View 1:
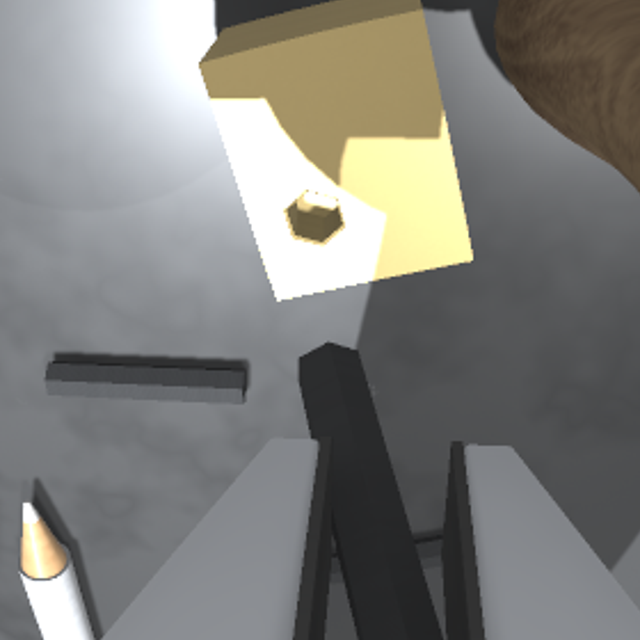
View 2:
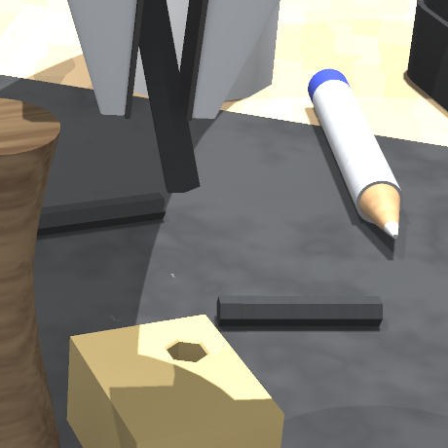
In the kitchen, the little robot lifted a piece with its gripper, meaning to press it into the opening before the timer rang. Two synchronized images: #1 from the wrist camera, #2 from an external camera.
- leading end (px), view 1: [328, 366]
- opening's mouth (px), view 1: [314, 218]
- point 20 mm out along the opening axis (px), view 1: [306, 281]
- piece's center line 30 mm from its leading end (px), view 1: [386, 591]
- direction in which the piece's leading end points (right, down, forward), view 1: [-0.25, -0.73, 0.64]
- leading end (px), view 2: [182, 187]
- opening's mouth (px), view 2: [187, 350]
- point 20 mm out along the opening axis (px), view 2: [193, 273]
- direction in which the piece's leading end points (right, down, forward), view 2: [0.17, 0.94, 0.29]
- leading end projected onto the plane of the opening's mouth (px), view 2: [170, 354]
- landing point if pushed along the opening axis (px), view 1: [339, 210]

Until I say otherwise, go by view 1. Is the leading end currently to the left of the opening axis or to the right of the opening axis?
right

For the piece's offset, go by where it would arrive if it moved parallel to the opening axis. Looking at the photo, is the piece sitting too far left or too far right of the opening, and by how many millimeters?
Too far right, 3.8 mm

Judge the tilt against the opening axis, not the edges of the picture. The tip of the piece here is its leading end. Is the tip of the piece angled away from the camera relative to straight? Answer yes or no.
no

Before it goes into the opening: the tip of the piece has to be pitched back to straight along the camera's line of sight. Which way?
Away from the lens

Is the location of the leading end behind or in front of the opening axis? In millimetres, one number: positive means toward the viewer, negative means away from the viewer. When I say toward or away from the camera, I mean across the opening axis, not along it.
2.0

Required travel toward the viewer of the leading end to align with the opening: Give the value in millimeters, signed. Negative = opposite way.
-2.0

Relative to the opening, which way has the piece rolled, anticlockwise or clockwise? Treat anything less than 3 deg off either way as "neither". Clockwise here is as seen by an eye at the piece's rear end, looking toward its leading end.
clockwise

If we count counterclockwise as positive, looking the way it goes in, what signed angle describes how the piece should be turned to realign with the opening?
15°
